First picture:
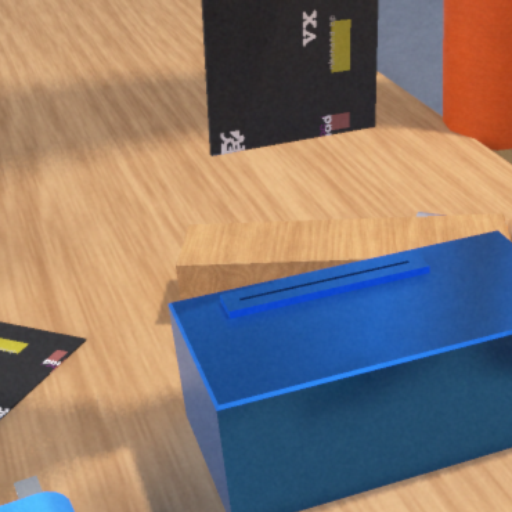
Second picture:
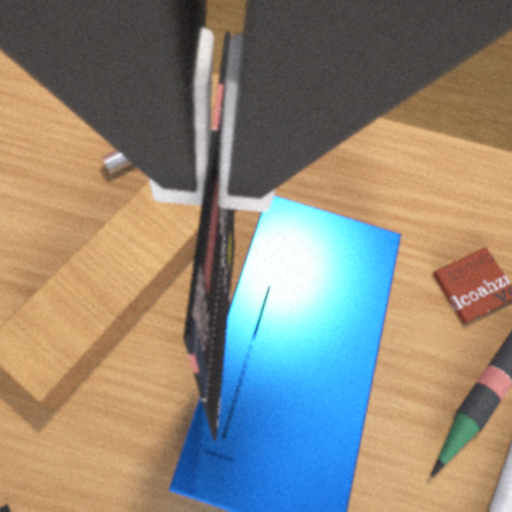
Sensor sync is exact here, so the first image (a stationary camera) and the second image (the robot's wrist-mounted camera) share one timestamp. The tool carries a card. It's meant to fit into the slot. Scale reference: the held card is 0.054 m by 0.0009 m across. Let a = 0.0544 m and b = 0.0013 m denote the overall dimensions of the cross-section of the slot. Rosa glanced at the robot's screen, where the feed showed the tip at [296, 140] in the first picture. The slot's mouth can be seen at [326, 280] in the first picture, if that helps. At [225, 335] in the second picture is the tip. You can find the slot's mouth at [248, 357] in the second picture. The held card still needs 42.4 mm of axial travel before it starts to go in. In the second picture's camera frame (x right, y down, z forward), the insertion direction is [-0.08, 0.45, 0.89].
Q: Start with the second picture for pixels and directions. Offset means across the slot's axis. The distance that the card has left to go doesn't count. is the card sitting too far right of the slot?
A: no
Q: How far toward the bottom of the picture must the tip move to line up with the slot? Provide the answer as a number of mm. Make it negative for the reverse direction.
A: -1.6
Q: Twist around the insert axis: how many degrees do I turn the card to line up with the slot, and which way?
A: 13°, clockwise
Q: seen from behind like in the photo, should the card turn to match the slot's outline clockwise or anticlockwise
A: clockwise
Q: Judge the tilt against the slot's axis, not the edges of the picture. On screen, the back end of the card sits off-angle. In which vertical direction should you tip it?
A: Down
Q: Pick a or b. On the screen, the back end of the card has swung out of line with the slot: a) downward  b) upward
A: b
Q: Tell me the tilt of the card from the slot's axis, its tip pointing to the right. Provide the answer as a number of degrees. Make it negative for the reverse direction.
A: +2
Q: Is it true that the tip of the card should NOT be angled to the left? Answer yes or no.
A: no
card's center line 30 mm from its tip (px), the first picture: [295, 31]
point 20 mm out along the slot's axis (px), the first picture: [323, 220]
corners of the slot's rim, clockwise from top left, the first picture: [242, 297], [405, 261], [407, 263], [243, 300]
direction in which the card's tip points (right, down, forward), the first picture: [-0.02, 0.88, 0.47]
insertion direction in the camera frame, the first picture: [0.03, 0.84, 0.55]
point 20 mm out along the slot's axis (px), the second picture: [250, 346]
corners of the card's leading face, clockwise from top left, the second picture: [231, 252], [234, 253], [217, 434], [213, 434]
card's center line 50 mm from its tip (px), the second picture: [218, 260]
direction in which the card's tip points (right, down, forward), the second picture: [-0.04, 0.53, 0.84]
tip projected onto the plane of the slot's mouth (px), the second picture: [223, 361]
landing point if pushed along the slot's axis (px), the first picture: [306, 271]
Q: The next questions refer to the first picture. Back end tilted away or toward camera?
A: away
